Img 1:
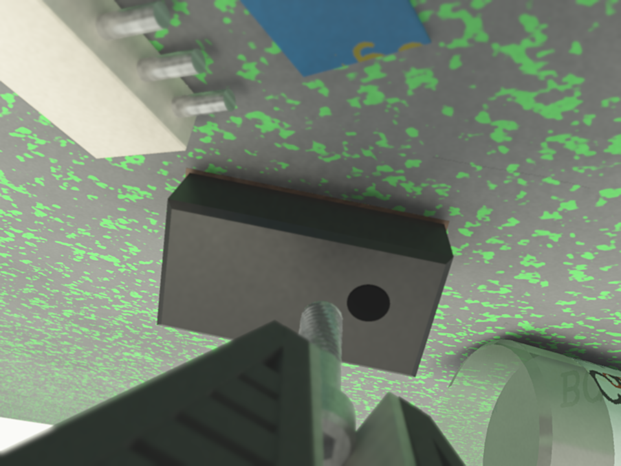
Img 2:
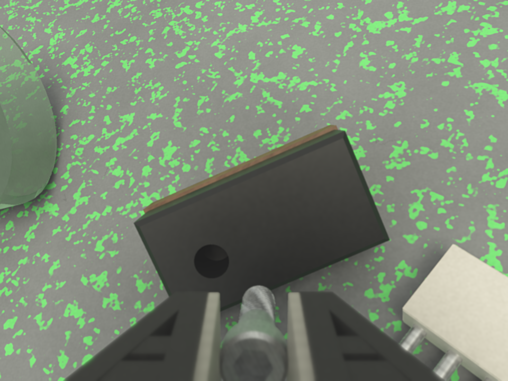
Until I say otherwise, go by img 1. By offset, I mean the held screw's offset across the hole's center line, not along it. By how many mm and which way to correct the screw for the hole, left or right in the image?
7.2 mm right
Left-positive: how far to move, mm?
-7.2 mm
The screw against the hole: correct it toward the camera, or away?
away
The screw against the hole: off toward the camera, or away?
toward the camera
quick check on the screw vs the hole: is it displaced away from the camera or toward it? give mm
toward the camera, 7.3 mm
